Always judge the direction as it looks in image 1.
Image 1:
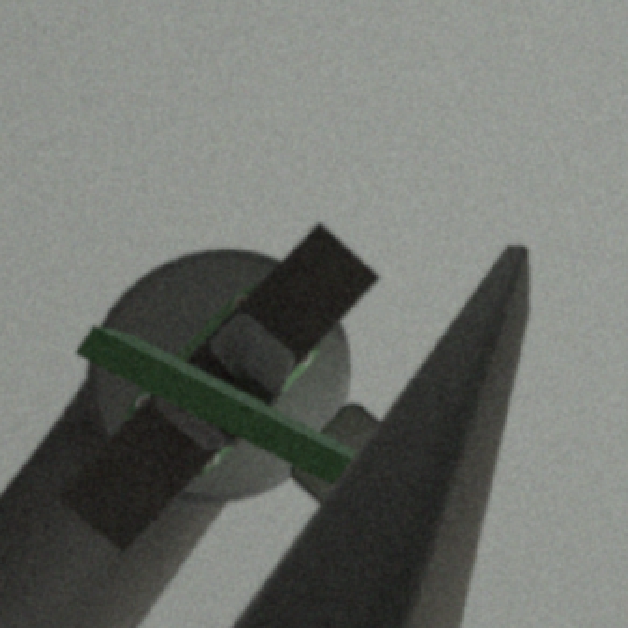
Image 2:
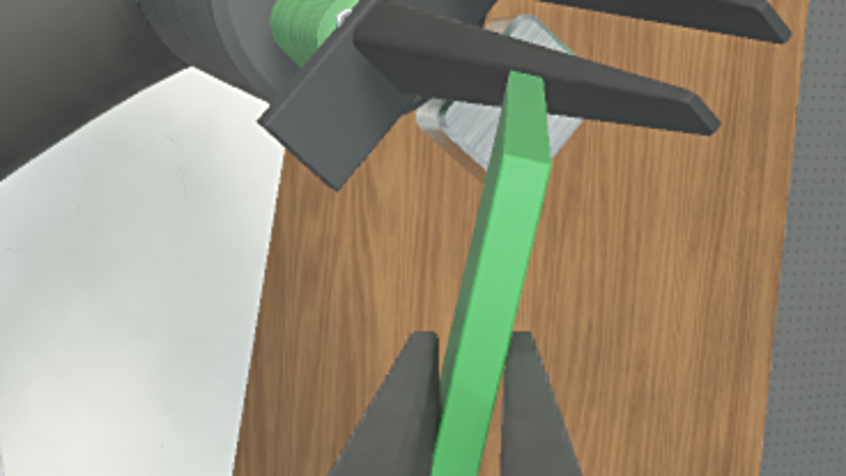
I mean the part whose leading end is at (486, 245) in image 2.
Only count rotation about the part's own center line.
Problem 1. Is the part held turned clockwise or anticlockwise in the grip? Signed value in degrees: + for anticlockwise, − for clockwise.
13
